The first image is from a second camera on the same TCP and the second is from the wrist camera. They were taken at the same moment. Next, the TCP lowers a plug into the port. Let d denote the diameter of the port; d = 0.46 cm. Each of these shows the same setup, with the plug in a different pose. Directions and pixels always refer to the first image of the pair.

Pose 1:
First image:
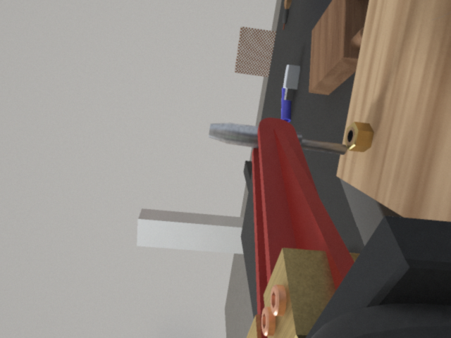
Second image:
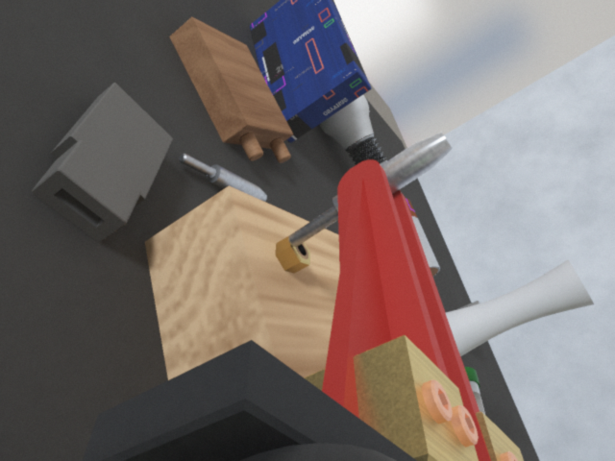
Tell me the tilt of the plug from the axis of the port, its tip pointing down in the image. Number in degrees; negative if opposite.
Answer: 2
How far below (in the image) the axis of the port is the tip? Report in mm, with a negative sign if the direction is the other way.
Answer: 5.4

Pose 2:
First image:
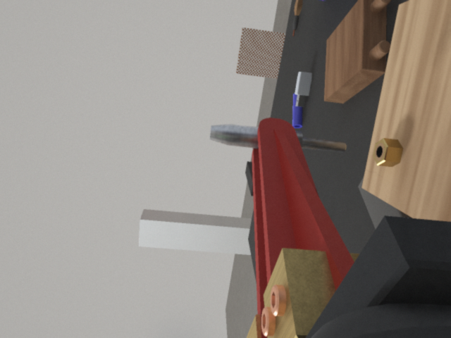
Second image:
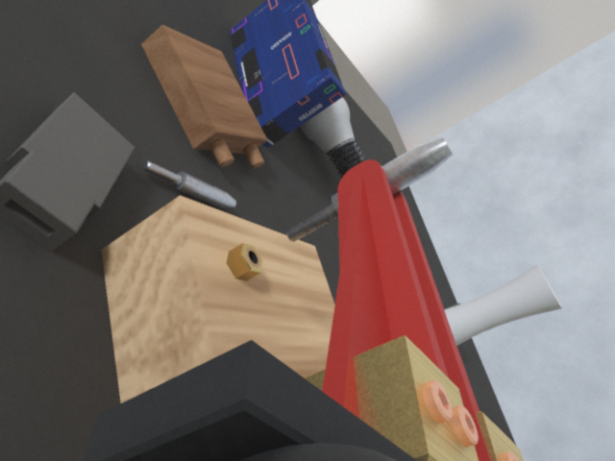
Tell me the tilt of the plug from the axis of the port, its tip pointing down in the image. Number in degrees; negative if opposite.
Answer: 0
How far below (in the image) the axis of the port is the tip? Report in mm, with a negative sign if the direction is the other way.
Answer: -0.1

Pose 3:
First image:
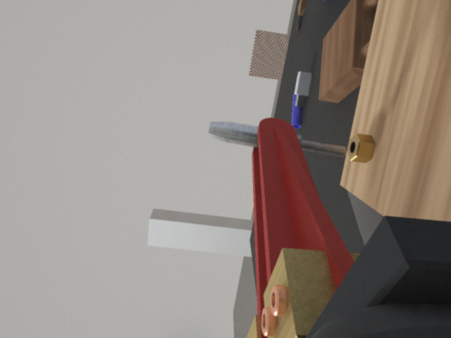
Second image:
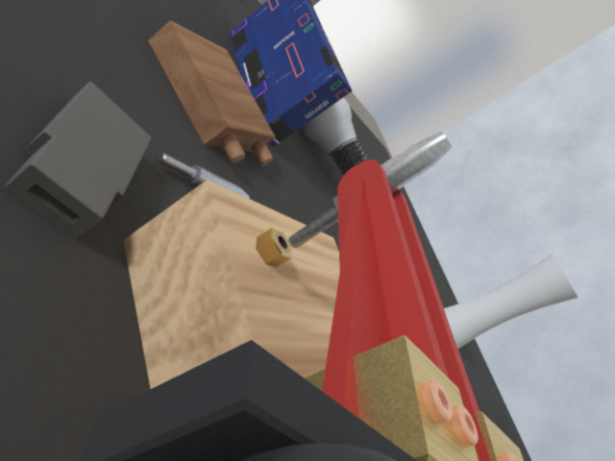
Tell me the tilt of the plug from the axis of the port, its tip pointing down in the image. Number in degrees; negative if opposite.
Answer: 2
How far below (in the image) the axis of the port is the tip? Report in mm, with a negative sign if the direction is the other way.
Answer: 2.2

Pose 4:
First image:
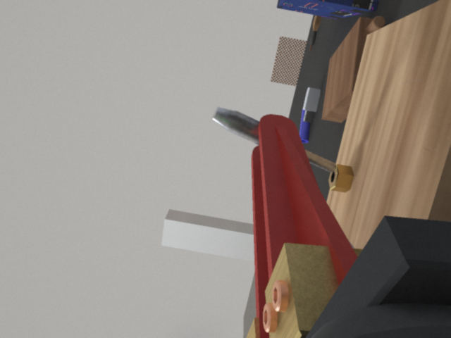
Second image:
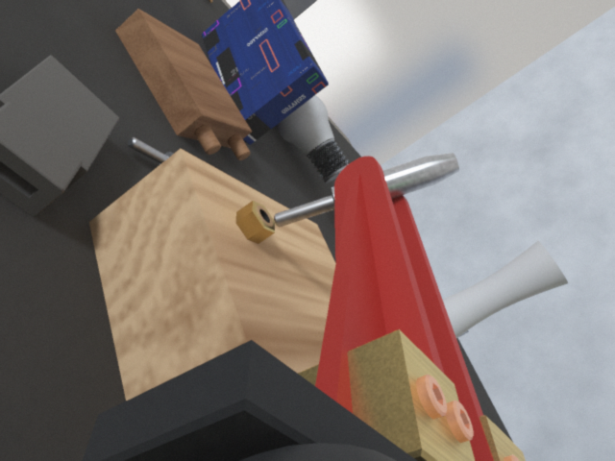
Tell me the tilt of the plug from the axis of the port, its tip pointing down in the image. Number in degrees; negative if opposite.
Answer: 13
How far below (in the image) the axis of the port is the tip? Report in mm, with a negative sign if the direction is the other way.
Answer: -3.4
